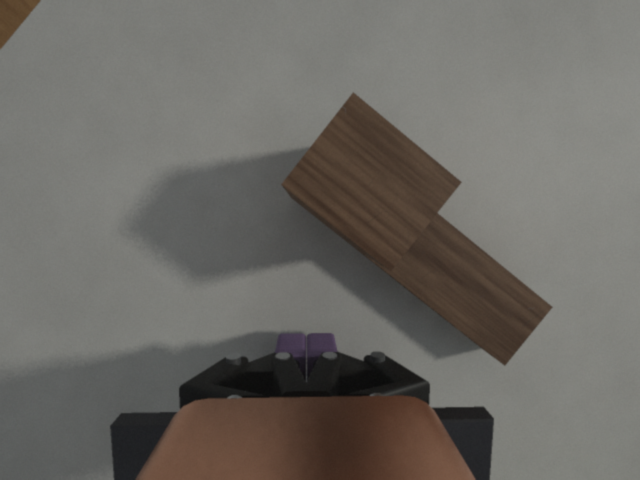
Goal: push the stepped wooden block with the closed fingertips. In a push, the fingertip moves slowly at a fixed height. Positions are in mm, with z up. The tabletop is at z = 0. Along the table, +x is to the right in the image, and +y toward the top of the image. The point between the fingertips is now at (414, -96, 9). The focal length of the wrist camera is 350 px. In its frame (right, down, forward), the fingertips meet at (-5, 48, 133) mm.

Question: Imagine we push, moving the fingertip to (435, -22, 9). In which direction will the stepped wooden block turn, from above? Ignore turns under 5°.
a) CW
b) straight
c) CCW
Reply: a

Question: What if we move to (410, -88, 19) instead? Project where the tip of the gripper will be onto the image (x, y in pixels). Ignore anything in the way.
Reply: (293, 356)

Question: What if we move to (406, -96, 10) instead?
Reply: (284, 369)

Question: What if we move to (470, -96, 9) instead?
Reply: (451, 364)
